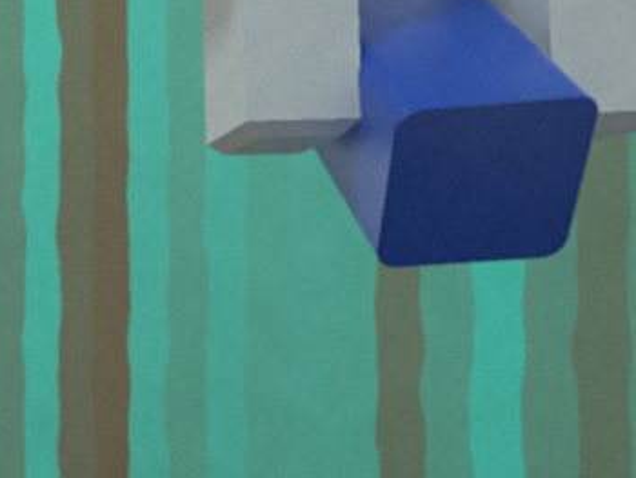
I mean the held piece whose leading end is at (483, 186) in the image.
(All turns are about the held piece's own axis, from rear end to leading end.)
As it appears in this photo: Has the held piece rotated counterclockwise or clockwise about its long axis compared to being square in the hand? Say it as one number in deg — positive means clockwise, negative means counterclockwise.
-4.7
